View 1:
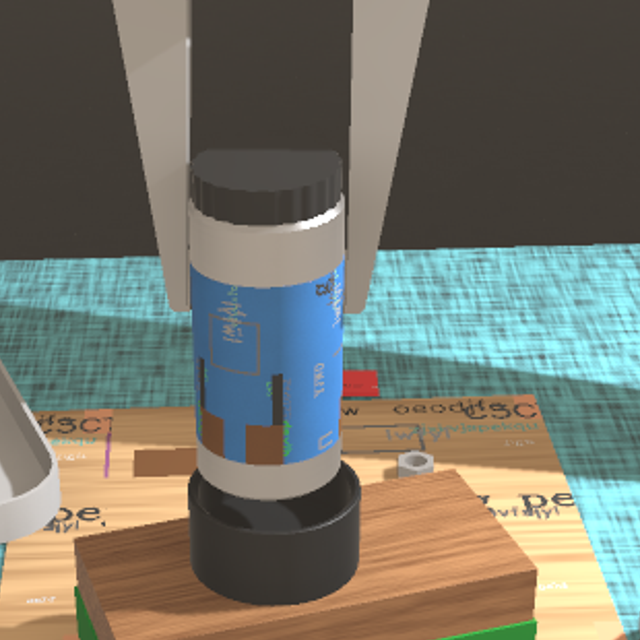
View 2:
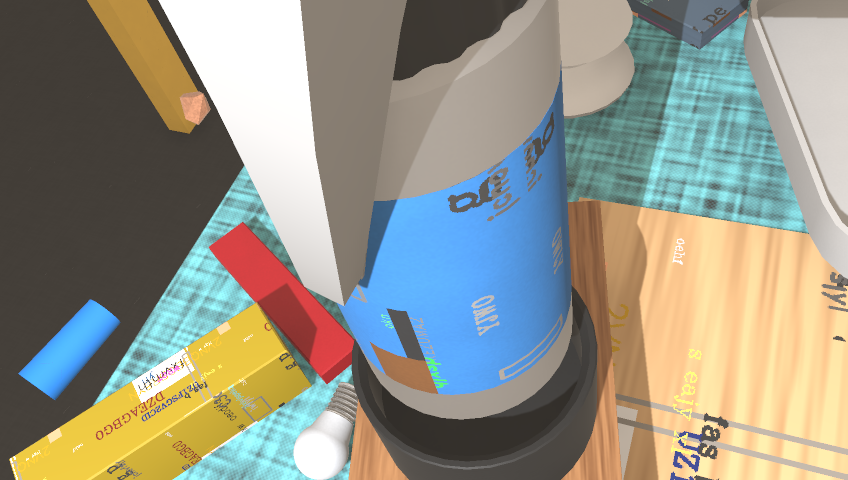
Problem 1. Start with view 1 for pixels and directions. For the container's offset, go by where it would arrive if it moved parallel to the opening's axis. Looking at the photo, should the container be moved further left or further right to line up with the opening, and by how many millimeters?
Further right, 2 mm
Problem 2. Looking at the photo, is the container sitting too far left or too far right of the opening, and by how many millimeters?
Too far left, 2 mm
